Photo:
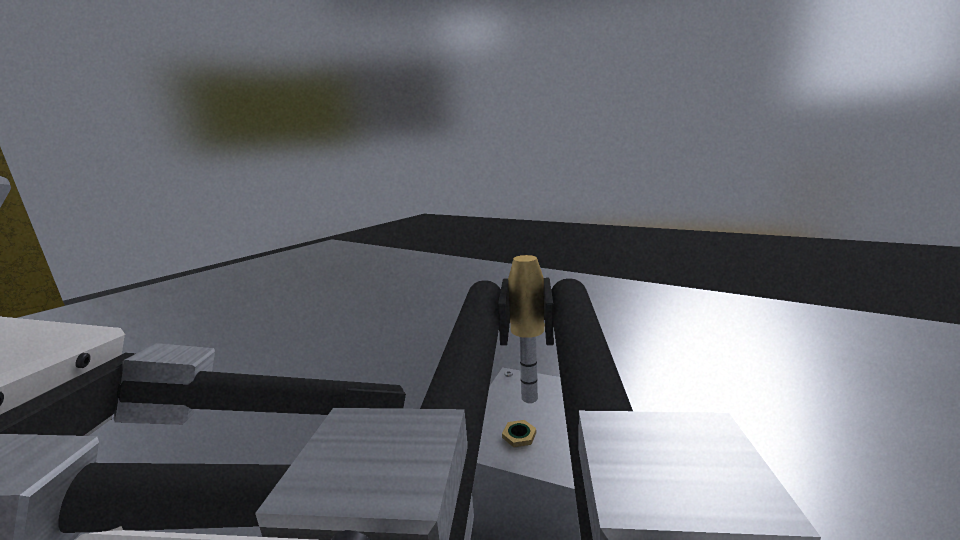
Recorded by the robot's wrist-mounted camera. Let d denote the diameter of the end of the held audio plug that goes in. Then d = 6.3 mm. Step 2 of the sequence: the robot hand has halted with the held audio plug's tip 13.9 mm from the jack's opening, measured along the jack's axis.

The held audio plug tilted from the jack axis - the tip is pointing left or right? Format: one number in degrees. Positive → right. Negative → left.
0
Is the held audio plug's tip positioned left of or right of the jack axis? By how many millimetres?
right, 4.6 mm
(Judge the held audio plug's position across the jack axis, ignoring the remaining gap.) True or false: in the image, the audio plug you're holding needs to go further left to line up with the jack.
True
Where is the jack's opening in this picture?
(519, 430)
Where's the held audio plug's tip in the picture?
(529, 400)
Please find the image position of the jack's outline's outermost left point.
(510, 430)
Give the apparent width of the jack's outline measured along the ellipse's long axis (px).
17 px
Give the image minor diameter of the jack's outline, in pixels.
11 px
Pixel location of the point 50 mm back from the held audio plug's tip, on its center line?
(525, 278)
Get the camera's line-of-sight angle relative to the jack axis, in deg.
51°
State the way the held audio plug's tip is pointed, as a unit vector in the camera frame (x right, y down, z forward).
[0.06, 0.95, 0.30]
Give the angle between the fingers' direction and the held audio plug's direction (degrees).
90°
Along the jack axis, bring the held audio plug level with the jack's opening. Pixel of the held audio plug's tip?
(530, 429)
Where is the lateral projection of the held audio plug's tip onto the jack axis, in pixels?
(517, 400)
